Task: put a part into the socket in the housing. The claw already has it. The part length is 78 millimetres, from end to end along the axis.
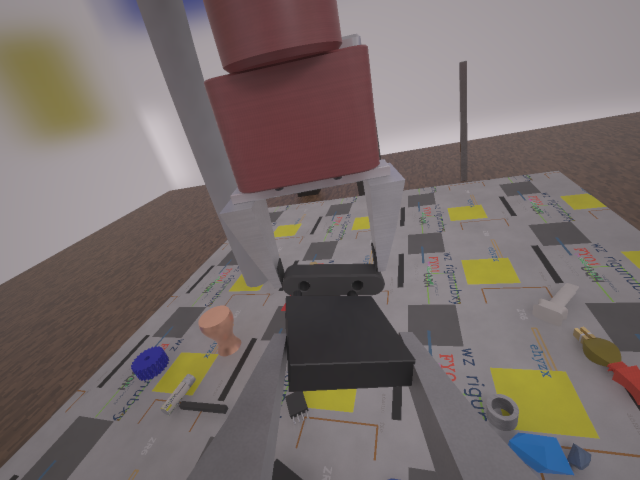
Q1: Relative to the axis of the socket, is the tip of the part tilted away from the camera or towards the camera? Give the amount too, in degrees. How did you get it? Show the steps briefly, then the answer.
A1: Tip at (324, 294)
50 mm back along its center line: (339, 337)
If it were straight, that would be at (326, 348)
The difference has a component of 9.0 px towards the camera
At about 1.64 px/mm, that's 9.0 / 1.64 = 5.5 mm
Its tail end leans asin(5.5 / 50) = 6° that way, so its tip points away from the camera
Answer: away, 6 degrees

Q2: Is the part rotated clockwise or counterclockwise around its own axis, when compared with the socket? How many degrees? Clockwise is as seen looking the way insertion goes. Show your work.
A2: Across its tip, its midline runs from (292, 294) to (356, 294)
Matched to the socket, that would run from (292, 296) to (356, 291)
So it's rolled about 5° clockwise
Answer: clockwise, 5 degrees

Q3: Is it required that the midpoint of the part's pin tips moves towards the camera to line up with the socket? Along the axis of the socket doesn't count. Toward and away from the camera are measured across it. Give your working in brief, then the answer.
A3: Tip at (324, 294), socket at (330, 286)
Gap along the axis ≈ 6.5 mm
Pushed straight in, it lands at (324, 289)
Its miss has a component of 2.7 px away from the camera
Scale that way ≈ 1.31 px/mm
Offset = 2.7 / 1.31 = 2.1 mm
Answer: yes

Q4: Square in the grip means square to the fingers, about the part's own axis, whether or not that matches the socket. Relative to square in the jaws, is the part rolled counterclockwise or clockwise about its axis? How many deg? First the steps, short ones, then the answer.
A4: Across its tip, its midline runs from (292, 294) to (356, 294)
Square in the fingers, that would run from (292, 296) to (356, 292)
So it's rolled about 4° clockwise
Answer: clockwise, 4 degrees
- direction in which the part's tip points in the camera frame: [-0.13, -0.25, 0.96]
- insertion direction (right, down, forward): [0.00, -0.36, 0.93]
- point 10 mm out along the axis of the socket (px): (331, 294)
